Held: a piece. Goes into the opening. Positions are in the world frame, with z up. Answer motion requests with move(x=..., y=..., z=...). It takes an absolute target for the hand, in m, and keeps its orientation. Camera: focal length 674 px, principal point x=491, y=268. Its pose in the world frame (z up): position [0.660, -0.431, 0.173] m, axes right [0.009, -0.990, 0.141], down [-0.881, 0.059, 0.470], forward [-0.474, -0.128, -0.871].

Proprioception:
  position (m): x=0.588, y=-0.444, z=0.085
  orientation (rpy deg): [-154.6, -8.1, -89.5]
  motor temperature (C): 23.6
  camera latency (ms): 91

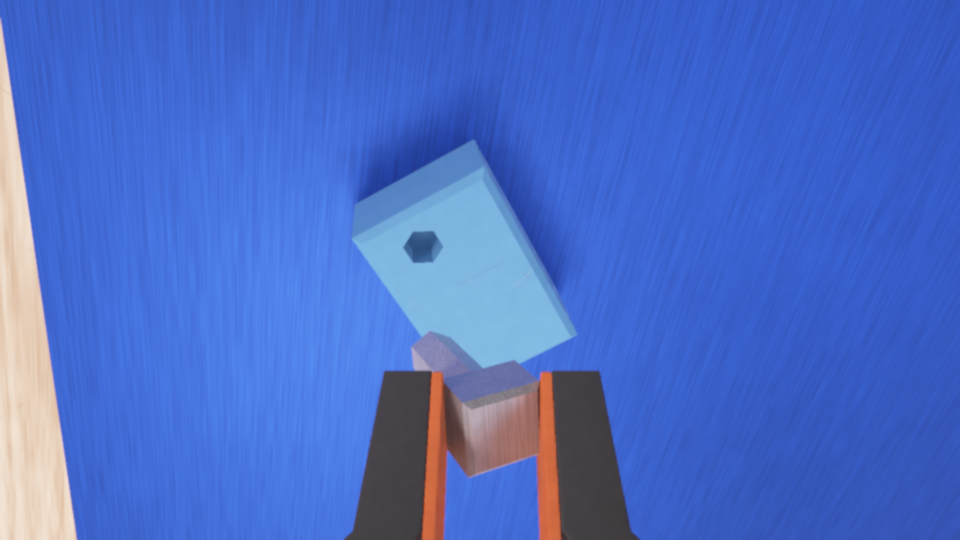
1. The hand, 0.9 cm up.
move(x=0.588, y=-0.444, z=0.094)
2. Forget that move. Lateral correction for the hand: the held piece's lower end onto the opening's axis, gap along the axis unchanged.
move(x=0.592, y=-0.444, z=0.085)
